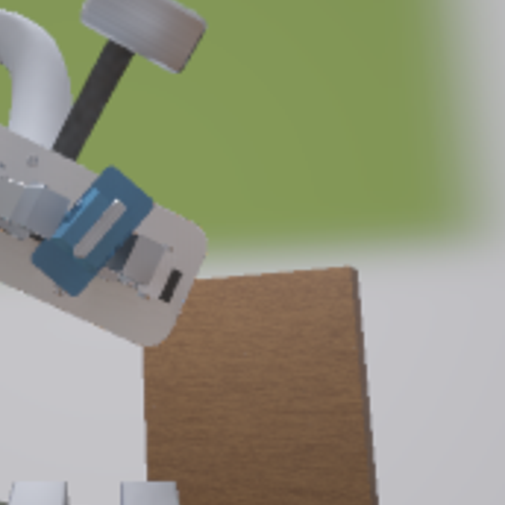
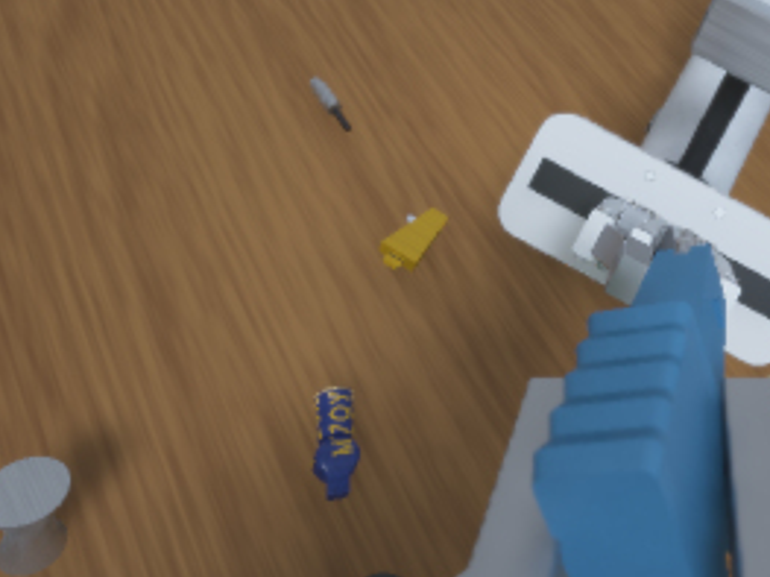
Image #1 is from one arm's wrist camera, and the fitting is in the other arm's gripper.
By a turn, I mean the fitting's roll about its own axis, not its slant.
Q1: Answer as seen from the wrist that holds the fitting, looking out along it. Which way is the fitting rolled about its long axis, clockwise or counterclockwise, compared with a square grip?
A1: Counterclockwise
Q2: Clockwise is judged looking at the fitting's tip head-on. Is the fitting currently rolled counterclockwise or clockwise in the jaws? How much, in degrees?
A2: 15 degrees clockwise
